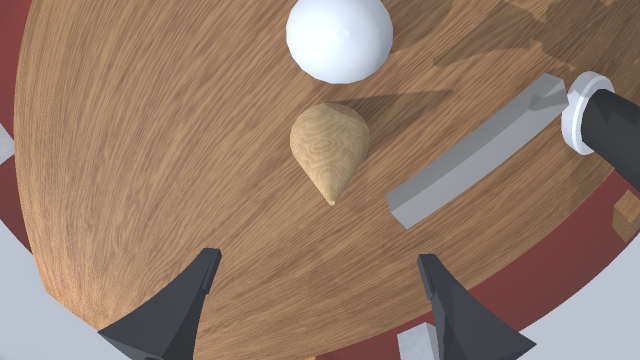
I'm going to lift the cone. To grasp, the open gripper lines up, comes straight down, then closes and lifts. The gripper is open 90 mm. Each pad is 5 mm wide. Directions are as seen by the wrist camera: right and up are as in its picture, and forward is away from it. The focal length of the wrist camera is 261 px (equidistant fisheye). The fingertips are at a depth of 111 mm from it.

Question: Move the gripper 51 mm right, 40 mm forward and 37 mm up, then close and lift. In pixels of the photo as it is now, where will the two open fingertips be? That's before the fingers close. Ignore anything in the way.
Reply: [329, 173] and [467, 177]

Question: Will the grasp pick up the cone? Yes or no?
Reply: No

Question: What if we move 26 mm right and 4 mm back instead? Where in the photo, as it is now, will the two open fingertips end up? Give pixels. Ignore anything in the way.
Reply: [274, 258] and [469, 255]

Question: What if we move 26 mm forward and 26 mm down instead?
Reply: [240, 282] and [397, 286]

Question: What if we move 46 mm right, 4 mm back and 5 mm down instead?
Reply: [321, 270] and [498, 260]

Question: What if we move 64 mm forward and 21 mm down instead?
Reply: [255, 256] and [383, 260]
